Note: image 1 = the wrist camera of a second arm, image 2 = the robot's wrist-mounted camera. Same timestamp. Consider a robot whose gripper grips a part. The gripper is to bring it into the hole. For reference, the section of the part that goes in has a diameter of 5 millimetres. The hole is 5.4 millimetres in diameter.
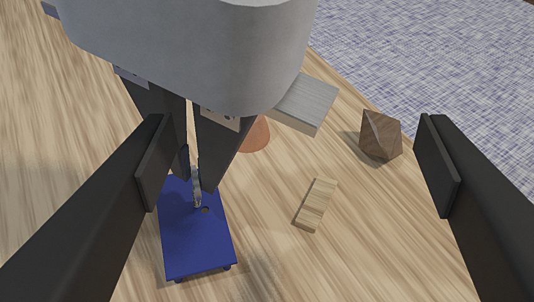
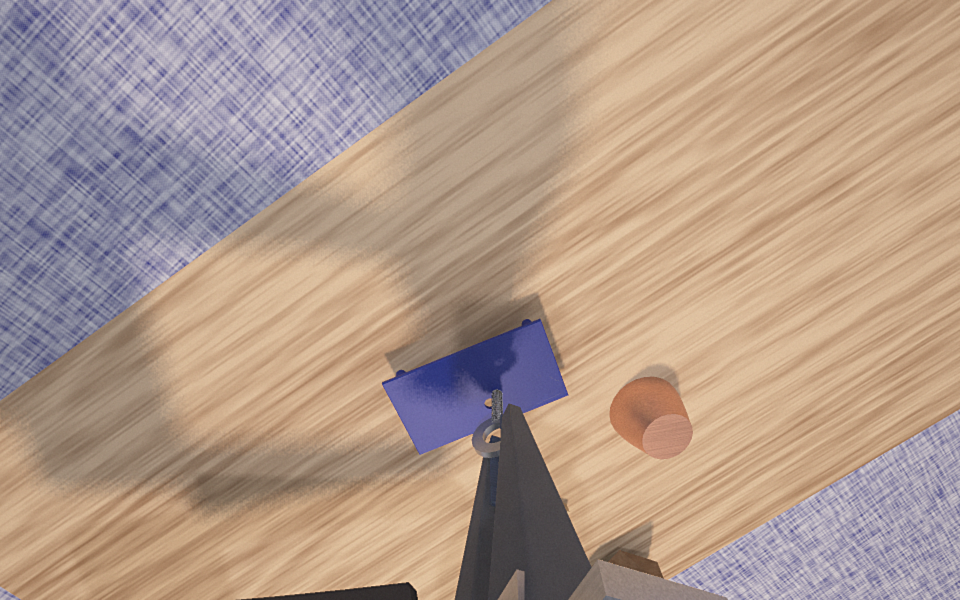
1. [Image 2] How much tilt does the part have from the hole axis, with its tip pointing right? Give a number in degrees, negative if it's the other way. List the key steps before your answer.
Tip at [497, 393]
30 mm back along its center line: [497, 439]
If it were straight, that would be at [507, 433]
The difference has a component of 11.0 px left
At about 2.63 px/mm, that's 11.0 / 2.63 = 4.2 mm
Its rear end leans asin(4.2 / 30) = 8° that way, so its tip points right
Final answer: 8
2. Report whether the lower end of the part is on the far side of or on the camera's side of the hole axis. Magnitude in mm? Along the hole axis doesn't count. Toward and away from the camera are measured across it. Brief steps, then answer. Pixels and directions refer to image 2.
Image 2: tip at [497, 393], hole at [490, 403]
Image 1: tip at [197, 204], hole at [204, 209]
Let g be the gap along the axis, d the offset away from image 2's camera, and s the offset to the right in image 2
s ≈ 3.9 mm
In image 2 it looks -3.5 mm out along the axis: 0.52 g + 0.85 d - 0.02 s = -3.5
In image 1 it looks -4.3 mm across the axis (right is positive): 1.0 d + 0.09 s = -4.3
Solving: g = 1.0 mm, d = -4.7 mm
Final answer: Camera's side, 4.7 mm
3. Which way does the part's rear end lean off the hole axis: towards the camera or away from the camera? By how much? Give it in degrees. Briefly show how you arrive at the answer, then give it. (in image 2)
If it were straight, the part would be seen about 31° from end-on
It's seen about 35° from end-on
Its rear end leans 35 - 31 = 4° away from the camera, so its tip points towards the camera
Final answer: Away, 4 degrees
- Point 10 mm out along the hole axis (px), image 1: [203, 200]
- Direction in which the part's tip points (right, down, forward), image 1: [-0.12, 0.57, 0.82]
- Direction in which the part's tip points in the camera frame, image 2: [0.01, -0.40, 0.92]
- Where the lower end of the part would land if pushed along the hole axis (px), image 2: [496, 392]
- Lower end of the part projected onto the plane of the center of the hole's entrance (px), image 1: [197, 205]
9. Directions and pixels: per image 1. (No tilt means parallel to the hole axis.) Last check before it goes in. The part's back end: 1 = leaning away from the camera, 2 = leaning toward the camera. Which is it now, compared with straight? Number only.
2
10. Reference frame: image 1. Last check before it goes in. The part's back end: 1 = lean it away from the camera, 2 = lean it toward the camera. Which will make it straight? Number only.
1
